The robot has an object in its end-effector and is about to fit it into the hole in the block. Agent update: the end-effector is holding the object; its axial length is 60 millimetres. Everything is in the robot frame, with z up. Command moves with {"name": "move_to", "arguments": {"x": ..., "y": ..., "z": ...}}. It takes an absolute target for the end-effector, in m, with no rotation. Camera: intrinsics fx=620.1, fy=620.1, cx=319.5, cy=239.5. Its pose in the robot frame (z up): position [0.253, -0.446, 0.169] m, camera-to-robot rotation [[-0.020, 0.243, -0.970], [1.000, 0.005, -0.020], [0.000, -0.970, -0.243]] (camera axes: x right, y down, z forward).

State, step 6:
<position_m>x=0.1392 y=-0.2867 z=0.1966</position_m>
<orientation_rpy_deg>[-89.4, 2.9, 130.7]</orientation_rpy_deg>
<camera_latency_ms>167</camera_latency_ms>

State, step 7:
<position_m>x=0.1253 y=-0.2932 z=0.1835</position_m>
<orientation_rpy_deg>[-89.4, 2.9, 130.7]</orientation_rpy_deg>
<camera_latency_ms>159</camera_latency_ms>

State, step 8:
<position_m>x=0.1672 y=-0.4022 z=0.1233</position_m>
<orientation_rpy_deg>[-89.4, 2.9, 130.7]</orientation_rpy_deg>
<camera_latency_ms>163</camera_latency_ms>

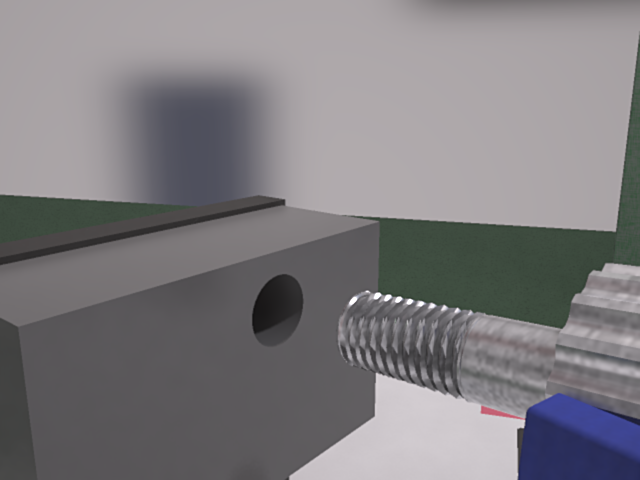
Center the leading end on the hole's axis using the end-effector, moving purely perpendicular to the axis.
{"name": "move_to", "arguments": {"x": 0.1658, "y": -0.4011, "z": 0.1207}}

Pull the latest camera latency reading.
163 ms

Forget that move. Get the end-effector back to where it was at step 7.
{"name": "move_to", "arguments": {"x": 0.1253, "y": -0.2932, "z": 0.1835}}
